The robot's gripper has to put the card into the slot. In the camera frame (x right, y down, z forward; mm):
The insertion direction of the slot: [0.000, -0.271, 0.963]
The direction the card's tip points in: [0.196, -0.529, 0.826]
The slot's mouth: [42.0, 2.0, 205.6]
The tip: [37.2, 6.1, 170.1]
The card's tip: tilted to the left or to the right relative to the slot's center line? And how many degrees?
11 deg right
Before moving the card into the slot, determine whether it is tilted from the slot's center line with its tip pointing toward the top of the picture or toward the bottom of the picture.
Up
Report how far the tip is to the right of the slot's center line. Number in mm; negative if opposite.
-4.7
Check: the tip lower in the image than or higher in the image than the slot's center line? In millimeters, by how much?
5.7 mm higher
